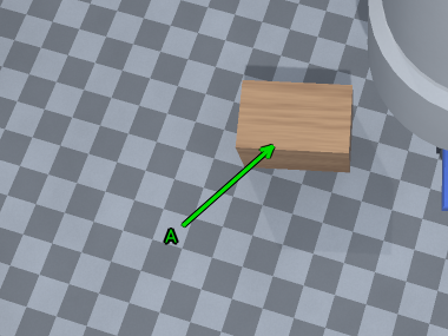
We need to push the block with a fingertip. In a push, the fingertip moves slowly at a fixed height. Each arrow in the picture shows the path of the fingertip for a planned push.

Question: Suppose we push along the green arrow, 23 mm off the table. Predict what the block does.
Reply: It slides, and turns clockwise by about 15° (seen from above).
